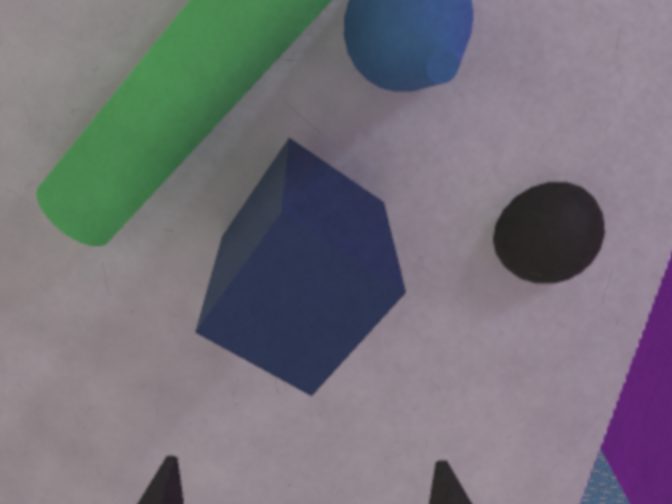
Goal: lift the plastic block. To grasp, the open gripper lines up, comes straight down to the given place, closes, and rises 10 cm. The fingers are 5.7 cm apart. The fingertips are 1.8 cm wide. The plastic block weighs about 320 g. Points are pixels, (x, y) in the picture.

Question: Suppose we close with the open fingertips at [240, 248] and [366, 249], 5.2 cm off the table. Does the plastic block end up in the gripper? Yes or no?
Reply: No
